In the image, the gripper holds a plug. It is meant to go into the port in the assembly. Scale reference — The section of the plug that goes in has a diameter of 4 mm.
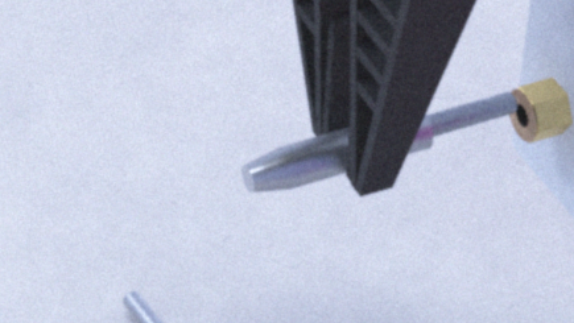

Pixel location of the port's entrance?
[522, 115]

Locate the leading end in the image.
[513, 101]

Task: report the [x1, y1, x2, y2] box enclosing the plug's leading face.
[509, 93, 517, 109]

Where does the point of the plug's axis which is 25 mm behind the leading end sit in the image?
[386, 138]

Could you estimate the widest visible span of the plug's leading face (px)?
16

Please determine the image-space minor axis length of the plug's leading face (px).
7

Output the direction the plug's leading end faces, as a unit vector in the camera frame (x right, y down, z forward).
[0.92, -0.25, 0.30]

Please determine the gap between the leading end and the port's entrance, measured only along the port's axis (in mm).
2

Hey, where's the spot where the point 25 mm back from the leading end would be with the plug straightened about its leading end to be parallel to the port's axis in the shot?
[385, 137]

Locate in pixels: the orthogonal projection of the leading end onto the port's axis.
[510, 118]

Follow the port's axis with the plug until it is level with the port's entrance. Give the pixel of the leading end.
[525, 98]

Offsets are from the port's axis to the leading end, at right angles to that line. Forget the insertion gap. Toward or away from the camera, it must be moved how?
Away from the camera

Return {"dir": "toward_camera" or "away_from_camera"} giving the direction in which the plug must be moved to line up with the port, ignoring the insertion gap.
{"dir": "away_from_camera"}
